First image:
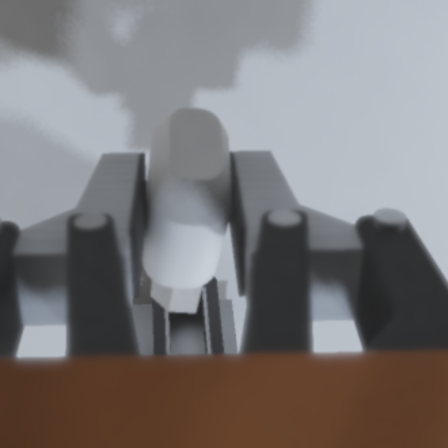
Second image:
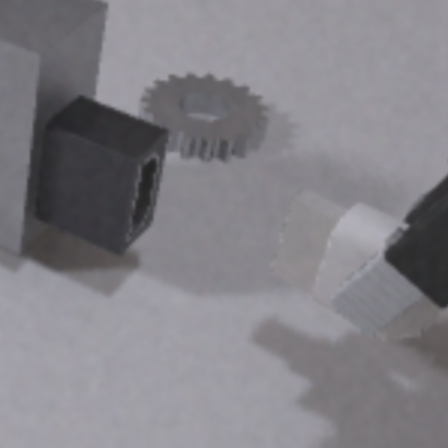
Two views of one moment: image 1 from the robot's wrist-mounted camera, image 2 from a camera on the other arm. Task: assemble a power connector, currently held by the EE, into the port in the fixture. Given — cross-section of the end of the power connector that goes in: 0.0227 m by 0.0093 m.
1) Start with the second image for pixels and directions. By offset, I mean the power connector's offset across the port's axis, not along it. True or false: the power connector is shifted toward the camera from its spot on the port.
True
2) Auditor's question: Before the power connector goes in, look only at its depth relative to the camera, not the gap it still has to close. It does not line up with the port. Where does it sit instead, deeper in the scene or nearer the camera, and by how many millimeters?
Nearer the camera, 0.9 mm
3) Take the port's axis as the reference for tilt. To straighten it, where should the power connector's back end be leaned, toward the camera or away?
It should be leaned away from the camera.
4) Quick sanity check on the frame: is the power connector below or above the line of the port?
Above
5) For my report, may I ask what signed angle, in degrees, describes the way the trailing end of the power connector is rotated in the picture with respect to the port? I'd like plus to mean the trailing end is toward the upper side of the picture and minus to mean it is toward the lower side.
-5°
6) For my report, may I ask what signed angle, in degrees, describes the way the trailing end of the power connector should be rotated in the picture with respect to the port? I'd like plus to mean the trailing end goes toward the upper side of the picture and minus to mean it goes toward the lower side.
+5°
